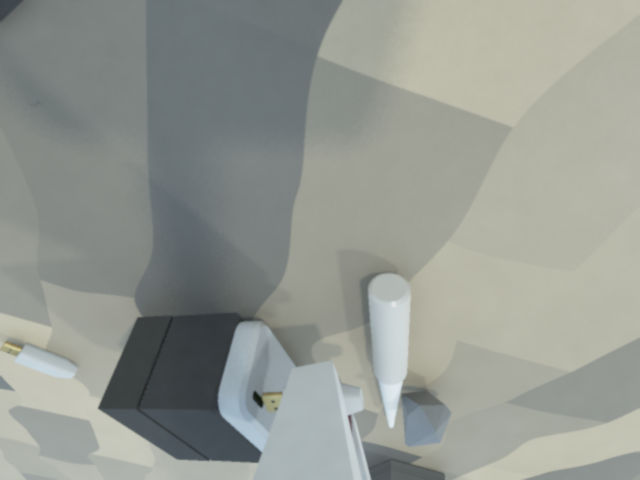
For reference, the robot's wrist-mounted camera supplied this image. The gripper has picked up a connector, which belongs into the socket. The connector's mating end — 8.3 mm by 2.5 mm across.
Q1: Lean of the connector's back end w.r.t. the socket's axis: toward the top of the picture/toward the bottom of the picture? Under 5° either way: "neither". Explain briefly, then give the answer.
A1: Tip at (265, 402)
30 mm back along its center line: (359, 398)
If it were straight, that would be at (357, 402)
The difference has a component of 4.1 px toward the top of the picture
At about 3.53 px/mm, that's 4.1 / 3.53 = 1.2 mm
Its back end leans asin(1.2 / 30) = 2° that way, so its tip points toward the bottom of the picture
Final answer: neither

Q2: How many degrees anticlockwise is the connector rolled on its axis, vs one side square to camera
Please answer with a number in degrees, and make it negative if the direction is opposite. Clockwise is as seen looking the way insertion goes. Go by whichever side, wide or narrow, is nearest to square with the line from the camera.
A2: -35

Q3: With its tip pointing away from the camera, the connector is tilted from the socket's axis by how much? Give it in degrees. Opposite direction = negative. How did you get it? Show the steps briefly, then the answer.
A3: Tip at (265, 402)
30 mm back along its center line: (359, 398)
If it were straight, that would be at (357, 402)
The difference has a component of 2.0 px further from the camera
At about 0.79 px/mm, that's 2.0 / 0.79 = 2.5 mm
Its back end leans asin(2.5 / 30) = 5° that way, so its tip points nearer to the camera
Final answer: -5

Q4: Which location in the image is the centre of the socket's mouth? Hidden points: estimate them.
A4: (258, 399)

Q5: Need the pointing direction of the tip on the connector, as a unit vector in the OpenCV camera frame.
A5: [-0.97, 0.10, 0.20]

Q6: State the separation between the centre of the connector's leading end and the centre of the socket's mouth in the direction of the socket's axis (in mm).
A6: 1.7

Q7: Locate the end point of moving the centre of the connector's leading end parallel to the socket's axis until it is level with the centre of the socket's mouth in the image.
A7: (260, 402)

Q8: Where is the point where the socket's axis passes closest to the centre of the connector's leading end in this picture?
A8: (263, 399)
